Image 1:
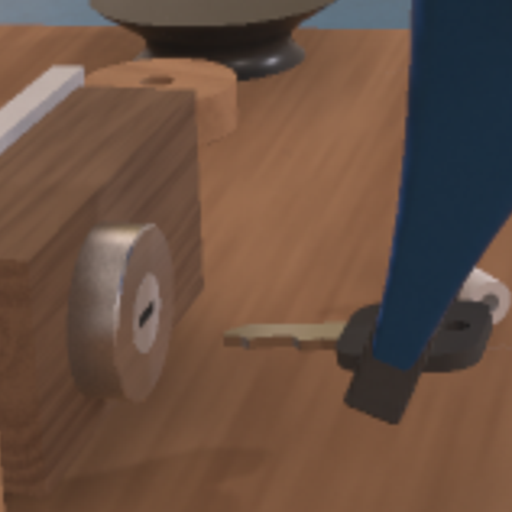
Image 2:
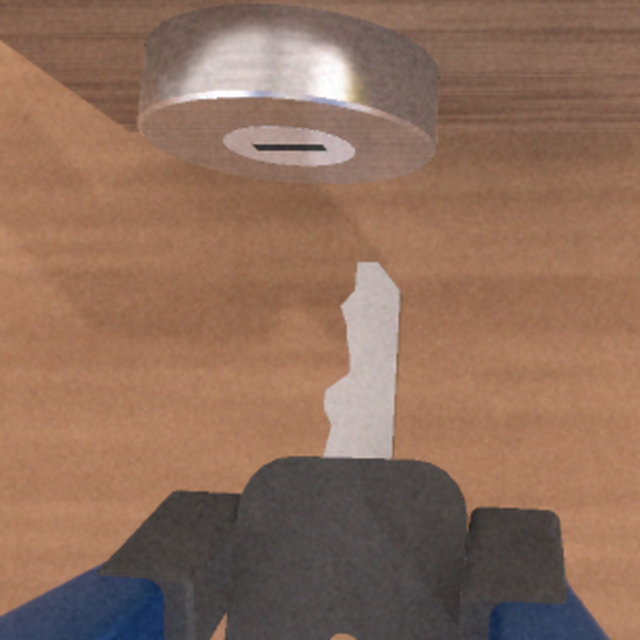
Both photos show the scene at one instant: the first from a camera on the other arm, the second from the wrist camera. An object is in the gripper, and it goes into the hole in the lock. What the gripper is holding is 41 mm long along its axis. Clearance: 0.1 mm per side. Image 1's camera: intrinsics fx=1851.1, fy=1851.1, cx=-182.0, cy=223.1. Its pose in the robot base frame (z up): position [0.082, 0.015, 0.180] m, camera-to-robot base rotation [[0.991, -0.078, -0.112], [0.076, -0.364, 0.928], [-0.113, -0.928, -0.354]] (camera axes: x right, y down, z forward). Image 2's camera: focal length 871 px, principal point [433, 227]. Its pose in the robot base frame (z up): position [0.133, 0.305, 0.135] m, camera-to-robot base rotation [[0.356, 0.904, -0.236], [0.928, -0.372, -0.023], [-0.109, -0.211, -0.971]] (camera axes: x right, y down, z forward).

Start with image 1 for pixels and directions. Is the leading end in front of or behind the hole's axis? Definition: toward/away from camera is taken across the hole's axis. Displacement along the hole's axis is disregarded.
behind

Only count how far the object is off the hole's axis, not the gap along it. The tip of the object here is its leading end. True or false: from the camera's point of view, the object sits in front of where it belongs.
False

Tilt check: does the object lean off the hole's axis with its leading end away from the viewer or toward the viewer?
away

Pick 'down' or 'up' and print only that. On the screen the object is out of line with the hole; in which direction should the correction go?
up

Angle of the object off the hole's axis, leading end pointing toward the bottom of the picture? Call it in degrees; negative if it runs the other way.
7

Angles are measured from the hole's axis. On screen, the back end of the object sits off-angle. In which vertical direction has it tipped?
Up
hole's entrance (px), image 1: [146, 314]
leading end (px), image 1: [225, 339]
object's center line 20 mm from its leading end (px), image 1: [348, 336]
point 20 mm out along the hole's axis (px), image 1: [269, 326]
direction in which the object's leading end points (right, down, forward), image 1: [-0.87, 0.05, 0.50]
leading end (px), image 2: [369, 264]
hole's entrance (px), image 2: [289, 147]
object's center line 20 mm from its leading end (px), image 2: [356, 464]
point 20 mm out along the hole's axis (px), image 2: [273, 349]
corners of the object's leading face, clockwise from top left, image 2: [357, 261], [377, 262], [380, 267], [360, 267]
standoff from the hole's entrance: 10.6 mm
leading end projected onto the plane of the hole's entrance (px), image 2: [374, 166]
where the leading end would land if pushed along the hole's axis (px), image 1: [163, 332]

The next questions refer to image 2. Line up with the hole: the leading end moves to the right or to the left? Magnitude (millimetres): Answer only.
8.8 mm left
